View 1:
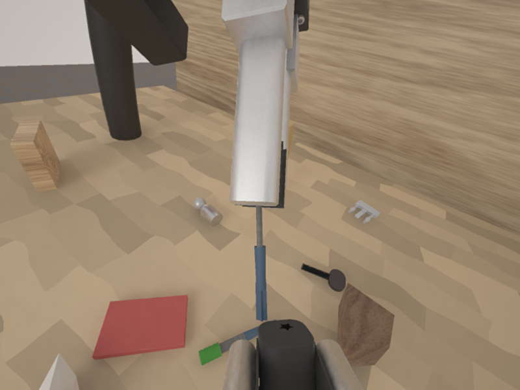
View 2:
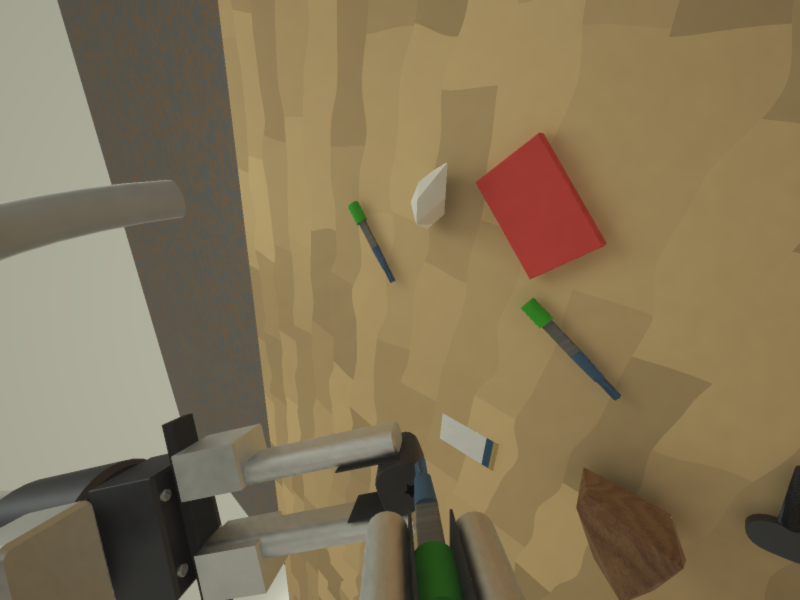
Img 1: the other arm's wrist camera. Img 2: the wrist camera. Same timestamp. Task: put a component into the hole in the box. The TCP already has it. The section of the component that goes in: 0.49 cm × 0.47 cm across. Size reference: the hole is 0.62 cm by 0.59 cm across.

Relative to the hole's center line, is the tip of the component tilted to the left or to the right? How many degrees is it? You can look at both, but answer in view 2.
left, 0.3°
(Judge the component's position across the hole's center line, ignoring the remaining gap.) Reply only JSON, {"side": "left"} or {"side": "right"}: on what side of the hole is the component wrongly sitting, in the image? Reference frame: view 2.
{"side": "right"}
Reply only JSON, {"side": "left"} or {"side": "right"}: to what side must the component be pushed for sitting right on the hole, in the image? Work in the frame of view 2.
{"side": "left"}
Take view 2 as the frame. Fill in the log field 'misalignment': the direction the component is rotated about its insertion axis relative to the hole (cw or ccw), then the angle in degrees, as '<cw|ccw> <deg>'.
cw 12.7
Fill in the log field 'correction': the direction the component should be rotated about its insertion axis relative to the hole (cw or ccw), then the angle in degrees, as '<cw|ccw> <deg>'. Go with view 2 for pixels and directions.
ccw 12.7
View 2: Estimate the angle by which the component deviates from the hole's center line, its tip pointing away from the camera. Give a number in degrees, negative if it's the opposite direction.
-0.2
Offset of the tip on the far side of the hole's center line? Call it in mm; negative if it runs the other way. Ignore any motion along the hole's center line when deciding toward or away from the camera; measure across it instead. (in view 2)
-10.8
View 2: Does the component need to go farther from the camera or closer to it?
Farther from the camera, by 10.8 mm.
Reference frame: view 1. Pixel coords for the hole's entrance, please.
(286, 326)
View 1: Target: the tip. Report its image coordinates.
(261, 319)
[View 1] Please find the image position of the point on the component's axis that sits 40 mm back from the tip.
(259, 227)
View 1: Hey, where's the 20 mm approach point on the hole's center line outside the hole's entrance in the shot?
(284, 276)
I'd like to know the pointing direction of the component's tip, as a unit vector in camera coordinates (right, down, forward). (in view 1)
[0.02, 1.00, -0.10]
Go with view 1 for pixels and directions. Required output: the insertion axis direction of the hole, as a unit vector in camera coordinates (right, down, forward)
[0.03, 1.00, -0.09]
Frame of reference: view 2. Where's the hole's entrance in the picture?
(411, 490)
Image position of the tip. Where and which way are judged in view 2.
(420, 463)
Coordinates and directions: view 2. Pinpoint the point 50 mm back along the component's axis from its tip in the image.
(431, 546)
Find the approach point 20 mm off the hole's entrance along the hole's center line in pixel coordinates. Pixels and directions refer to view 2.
(412, 519)
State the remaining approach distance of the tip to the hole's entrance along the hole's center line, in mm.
0.2 mm
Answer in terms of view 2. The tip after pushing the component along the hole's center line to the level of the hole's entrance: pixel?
(420, 462)
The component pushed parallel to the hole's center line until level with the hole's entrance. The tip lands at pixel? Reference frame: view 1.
(261, 319)
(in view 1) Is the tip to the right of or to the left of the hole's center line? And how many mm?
left, 10.1 mm
